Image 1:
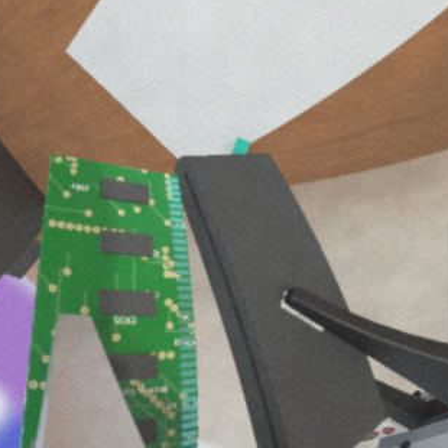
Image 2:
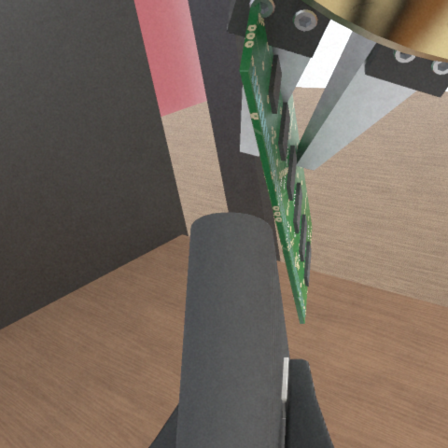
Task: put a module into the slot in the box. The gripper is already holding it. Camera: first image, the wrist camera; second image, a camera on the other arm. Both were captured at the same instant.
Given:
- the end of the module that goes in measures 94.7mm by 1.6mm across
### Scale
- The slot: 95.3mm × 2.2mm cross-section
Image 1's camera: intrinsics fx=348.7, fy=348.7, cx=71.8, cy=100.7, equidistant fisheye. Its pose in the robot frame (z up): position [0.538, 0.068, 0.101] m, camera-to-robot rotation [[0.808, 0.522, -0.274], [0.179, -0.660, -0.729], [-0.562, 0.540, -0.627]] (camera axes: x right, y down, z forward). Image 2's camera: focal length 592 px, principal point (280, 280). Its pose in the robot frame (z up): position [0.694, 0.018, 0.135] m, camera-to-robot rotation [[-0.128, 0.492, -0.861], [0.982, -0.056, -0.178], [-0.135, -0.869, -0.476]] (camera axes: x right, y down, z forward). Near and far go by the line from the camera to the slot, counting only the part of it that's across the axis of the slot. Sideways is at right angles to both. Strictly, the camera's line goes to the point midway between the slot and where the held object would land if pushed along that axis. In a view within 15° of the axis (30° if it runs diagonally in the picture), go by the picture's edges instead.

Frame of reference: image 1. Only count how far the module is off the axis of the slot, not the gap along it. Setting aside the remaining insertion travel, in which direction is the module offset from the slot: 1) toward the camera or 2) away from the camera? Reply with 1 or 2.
1
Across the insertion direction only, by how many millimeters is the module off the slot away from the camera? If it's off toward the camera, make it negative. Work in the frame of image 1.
-5.3 mm
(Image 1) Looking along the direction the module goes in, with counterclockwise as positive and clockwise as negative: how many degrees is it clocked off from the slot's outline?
-5°
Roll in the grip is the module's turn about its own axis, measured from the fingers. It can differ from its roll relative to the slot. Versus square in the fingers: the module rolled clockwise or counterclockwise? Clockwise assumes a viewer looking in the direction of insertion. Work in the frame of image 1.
Clockwise
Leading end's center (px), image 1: (194, 352)
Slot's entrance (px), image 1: (237, 315)
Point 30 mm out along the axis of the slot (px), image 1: (127, 340)
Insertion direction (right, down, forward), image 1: [0.98, 0.05, 0.20]
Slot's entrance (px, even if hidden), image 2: (262, 315)
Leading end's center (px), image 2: (281, 235)
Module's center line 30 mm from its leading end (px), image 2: (292, 137)
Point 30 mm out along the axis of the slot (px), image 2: (265, 199)
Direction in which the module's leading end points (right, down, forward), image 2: [-0.09, 0.87, -0.49]
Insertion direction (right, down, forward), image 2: [-0.01, 0.94, -0.35]
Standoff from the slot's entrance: 17.2 mm
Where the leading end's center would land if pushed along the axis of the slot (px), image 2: (281, 306)
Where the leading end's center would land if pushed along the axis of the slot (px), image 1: (255, 333)
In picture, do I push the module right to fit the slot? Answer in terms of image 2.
No
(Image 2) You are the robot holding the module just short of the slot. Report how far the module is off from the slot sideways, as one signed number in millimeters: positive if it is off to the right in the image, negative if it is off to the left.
+4.1 mm
